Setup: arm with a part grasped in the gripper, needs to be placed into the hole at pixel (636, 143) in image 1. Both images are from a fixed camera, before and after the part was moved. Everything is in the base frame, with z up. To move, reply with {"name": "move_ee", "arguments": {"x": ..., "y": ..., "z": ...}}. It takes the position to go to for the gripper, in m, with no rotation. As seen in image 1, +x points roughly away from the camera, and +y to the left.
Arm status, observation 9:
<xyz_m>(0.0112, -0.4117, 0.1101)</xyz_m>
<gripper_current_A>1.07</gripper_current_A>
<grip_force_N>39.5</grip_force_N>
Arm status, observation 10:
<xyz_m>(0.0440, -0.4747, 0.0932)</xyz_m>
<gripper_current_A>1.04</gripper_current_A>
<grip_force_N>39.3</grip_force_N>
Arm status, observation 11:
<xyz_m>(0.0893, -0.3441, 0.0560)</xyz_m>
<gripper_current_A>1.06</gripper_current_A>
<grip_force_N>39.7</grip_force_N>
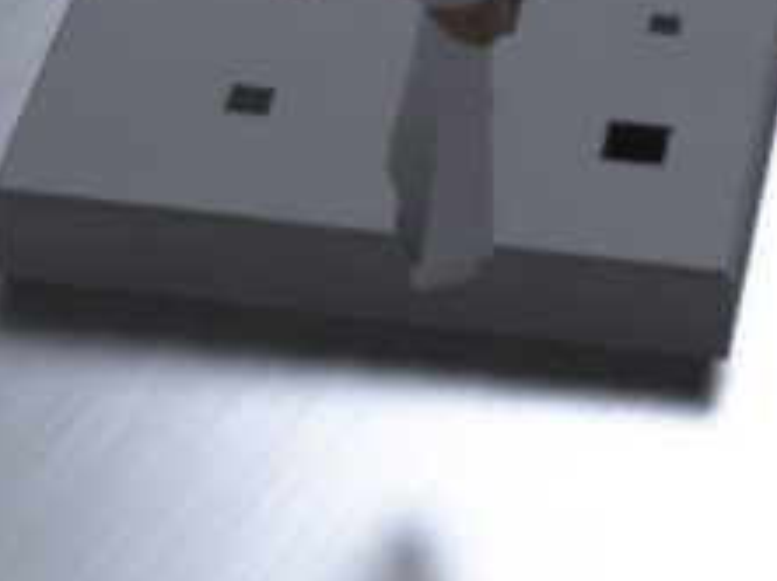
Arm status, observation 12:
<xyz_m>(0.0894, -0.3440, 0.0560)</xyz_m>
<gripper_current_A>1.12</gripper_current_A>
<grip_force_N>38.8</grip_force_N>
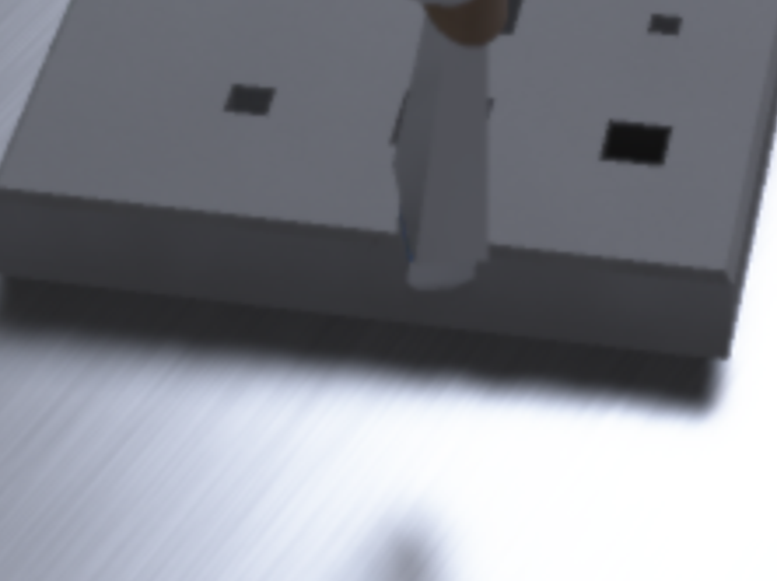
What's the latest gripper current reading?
1.12 A

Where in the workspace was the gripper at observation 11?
(0.0893, -0.3441, 0.0560)

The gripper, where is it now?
(0.0894, -0.3440, 0.0560)

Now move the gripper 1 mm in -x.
{"name": "move_ee", "arguments": {"x": 0.0884, "y": -0.3440, "z": 0.0560}}
